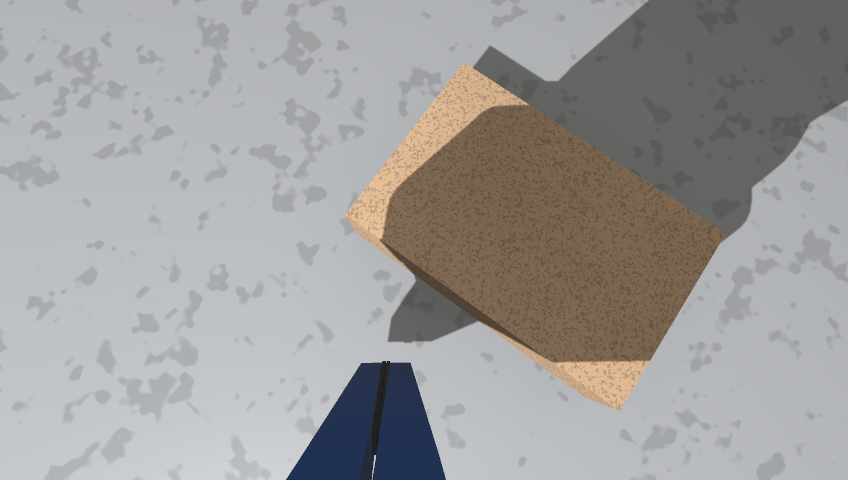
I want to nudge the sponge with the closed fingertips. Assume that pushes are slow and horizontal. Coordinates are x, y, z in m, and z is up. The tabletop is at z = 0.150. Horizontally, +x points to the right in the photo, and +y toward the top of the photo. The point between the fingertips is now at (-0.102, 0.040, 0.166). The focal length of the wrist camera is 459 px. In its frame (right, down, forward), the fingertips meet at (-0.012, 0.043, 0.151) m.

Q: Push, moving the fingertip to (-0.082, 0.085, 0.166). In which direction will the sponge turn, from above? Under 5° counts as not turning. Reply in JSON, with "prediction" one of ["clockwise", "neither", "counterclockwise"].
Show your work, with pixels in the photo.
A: The push goes from (386, 370) to (443, 237).
In the photo, it goes mostly up.
The center of mass is at (525, 233).
The push's line passes left of the center of mass.
Pushing up, left of the center of mass, turns it clockwise.
Answer: {"prediction": "clockwise"}

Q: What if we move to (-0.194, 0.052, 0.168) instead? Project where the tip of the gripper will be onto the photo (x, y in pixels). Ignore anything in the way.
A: (102, 335)

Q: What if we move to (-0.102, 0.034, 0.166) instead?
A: (386, 390)

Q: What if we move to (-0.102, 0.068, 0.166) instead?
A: (387, 286)
